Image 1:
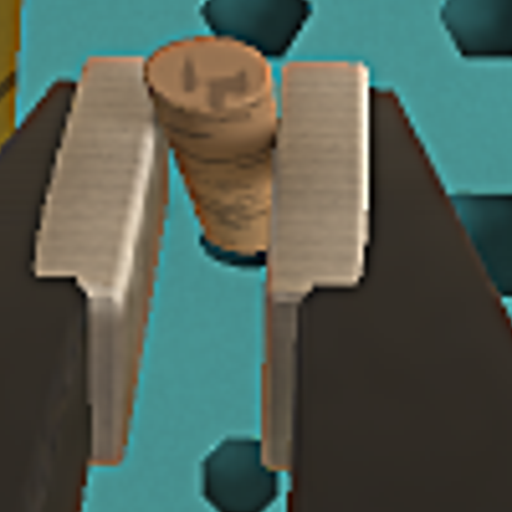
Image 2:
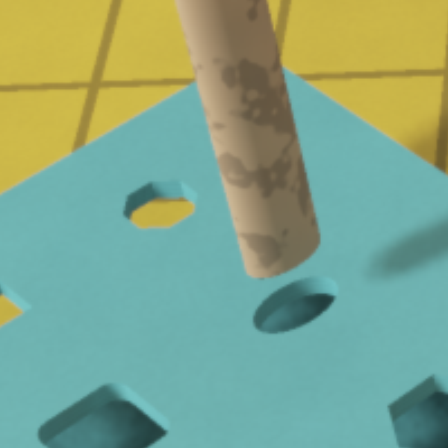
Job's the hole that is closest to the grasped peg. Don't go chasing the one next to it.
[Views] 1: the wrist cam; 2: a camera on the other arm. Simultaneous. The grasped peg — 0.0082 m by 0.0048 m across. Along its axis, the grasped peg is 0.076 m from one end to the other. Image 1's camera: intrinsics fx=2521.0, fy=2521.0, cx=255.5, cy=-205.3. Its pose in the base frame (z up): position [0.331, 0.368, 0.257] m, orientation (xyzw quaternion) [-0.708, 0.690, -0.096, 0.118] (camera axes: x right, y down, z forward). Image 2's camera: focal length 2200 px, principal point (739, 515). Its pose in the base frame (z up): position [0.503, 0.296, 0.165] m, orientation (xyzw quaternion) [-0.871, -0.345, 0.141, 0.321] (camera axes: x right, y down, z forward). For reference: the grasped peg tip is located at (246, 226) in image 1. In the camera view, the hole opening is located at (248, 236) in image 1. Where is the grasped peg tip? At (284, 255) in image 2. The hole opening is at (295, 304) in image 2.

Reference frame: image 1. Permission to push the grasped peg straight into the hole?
Yes. It's lined up and straight, so guide it straight in.
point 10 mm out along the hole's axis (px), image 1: (245, 221)
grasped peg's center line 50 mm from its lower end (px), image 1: (223, 138)
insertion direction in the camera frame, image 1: [0.03, 0.30, 0.95]
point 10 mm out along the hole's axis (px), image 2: (276, 226)
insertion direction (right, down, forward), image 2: [0.02, 0.66, 0.75]
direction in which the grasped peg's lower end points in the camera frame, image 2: [0.03, 0.66, 0.75]
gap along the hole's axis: 6 mm
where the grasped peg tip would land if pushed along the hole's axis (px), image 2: (296, 304)
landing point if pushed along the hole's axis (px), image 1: (248, 235)
